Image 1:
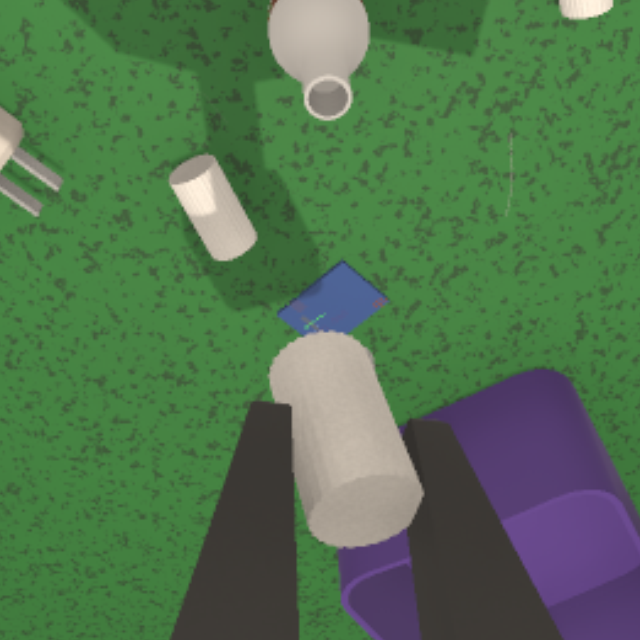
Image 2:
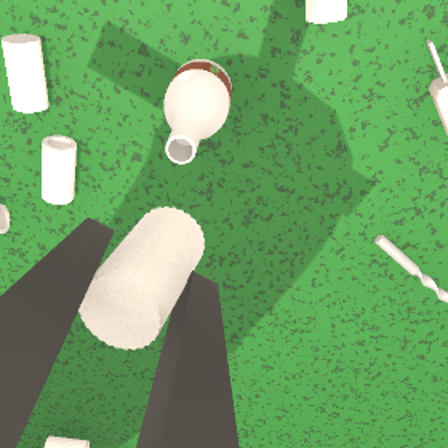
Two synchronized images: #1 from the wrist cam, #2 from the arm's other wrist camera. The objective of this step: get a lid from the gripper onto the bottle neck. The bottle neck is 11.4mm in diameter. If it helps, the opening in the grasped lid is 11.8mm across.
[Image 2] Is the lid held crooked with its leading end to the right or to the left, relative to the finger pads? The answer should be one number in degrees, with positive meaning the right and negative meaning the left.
10

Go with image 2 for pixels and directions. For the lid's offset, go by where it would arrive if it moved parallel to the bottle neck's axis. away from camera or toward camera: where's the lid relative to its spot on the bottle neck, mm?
toward camera, 15.3 mm

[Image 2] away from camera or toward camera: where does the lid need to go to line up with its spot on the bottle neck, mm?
away from camera, 15.3 mm

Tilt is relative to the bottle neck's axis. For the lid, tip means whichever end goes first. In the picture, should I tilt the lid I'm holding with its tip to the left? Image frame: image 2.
Yes

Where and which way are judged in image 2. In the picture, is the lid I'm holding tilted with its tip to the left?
No

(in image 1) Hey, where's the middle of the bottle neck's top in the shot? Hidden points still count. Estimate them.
[328, 98]

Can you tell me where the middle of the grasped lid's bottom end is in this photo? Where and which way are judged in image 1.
[318, 369]

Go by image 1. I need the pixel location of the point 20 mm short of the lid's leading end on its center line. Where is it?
[348, 456]

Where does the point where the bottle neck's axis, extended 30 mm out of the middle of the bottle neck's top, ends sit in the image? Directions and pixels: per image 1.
[336, 156]

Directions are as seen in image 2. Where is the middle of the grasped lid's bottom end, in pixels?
[171, 238]

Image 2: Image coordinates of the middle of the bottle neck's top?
[180, 150]

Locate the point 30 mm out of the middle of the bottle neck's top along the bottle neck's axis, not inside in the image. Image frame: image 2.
[166, 188]

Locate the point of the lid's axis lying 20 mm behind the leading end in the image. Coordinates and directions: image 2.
[140, 283]

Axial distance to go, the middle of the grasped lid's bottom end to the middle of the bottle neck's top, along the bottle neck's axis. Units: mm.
78.0 mm

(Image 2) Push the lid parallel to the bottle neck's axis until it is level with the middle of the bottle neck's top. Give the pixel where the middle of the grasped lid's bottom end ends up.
[206, 117]

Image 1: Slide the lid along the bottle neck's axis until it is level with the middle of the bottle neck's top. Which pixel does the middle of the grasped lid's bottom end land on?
[305, 157]
